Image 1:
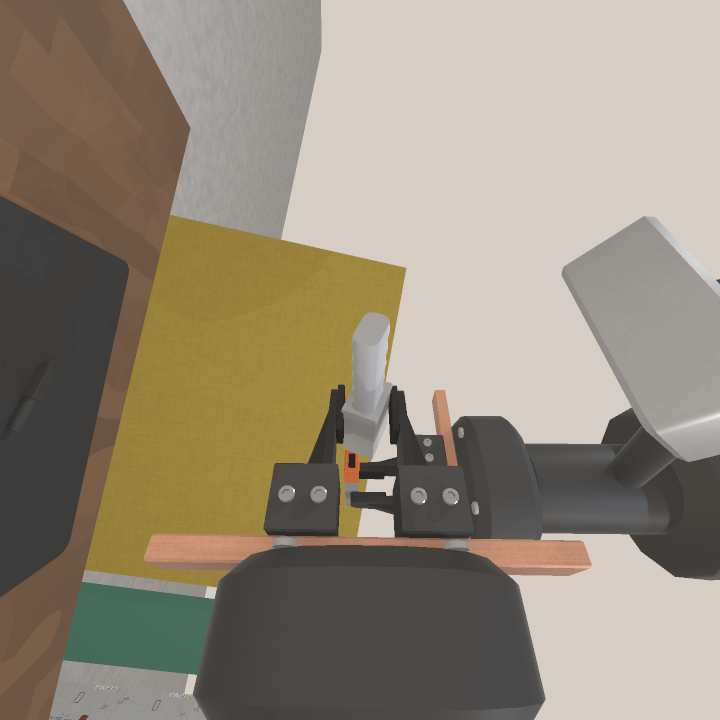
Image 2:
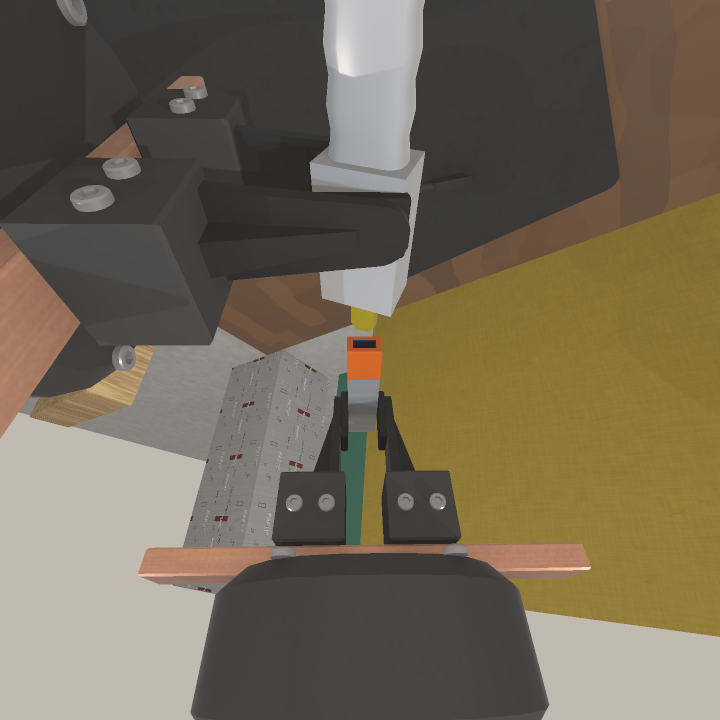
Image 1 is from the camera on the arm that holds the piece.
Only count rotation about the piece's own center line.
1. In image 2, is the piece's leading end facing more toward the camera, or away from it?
Away

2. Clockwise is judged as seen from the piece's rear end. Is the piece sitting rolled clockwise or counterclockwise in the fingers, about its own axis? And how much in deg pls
Clockwise, 22 degrees
